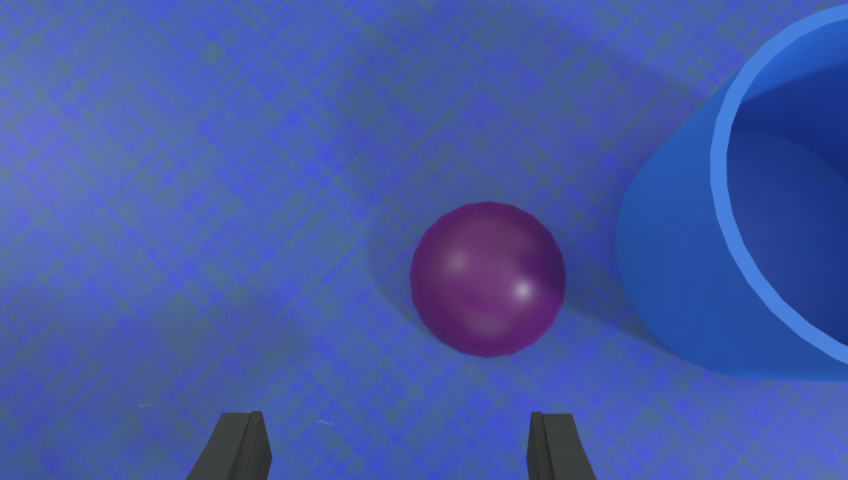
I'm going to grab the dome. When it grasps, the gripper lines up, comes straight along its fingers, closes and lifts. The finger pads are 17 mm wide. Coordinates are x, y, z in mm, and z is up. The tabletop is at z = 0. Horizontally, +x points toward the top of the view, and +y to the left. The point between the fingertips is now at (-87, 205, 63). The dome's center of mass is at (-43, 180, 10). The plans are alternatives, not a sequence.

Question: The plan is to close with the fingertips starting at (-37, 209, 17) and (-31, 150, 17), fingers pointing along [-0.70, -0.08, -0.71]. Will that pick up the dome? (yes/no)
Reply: no

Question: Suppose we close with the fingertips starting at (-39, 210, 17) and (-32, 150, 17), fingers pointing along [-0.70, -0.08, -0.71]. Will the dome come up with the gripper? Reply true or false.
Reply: false

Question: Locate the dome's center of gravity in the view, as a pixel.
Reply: (489, 274)

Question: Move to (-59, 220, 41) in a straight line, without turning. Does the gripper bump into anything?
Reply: No
